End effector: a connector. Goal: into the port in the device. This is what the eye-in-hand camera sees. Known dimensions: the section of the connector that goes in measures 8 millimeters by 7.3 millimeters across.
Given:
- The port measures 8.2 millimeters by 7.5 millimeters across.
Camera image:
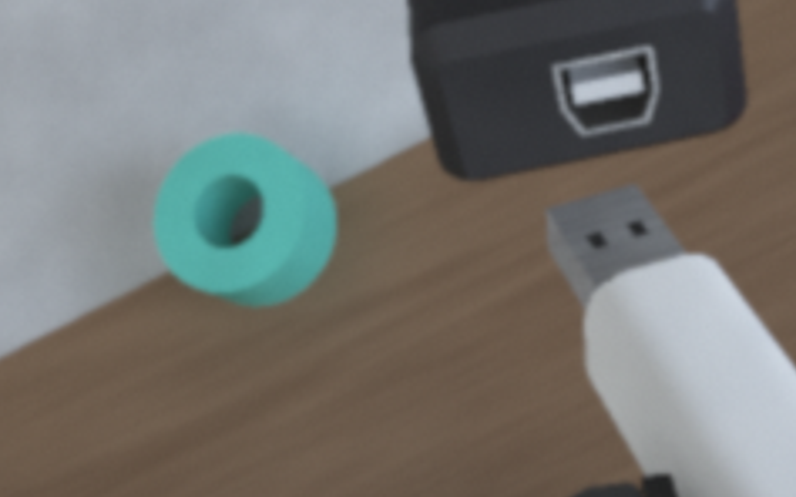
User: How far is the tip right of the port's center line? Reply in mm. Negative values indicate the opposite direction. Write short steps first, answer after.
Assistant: Tip at (591, 228), port at (608, 92)
Gap along the axis ≈ 15.2 mm
Pushed straight in, it lands at (569, 121)
Its miss has a component of 44.7 px left
Scale that way ≈ 10.81 px/mm
Offset = 44.7 / 10.81 = 4.1 mm
=> -4.1

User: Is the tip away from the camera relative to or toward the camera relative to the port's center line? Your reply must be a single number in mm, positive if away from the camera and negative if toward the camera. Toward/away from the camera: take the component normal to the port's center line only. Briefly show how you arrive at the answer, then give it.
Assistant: Tip at (591, 228), port at (608, 92)
Gap along the axis ≈ 15.2 mm
Pushed straight in, it lands at (569, 121)
Its miss has a component of 19.1 px away from the camera
Scale that way ≈ 8.64 px/mm
Offset = 19.1 / 8.64 = 2.2 mm
=> 2.2

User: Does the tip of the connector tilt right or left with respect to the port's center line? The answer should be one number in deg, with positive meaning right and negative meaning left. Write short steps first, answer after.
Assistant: Tip at (591, 228)
20 mm back along its center line: (696, 387)
If it were straight, that would be at (627, 406)
The difference has a component of 71.1 px right
At about 13.65 px/mm, that's 71.1 / 13.65 = 5.2 mm
Its rear end leans asin(5.2 / 20) = 15° that way, so its tip points left
=> -15

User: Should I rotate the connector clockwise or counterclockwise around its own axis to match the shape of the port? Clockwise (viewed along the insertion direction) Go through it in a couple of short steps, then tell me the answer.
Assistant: Across its tip, its midline runs from (547, 240) to (634, 215)
Matched to the port, that would run from (547, 245) to (634, 210)
So it's rolled about 7° clockwise
=> Counterclockwise
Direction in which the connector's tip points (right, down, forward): [-0.35, -0.53, 0.77]
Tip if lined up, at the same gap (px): (634, 198)
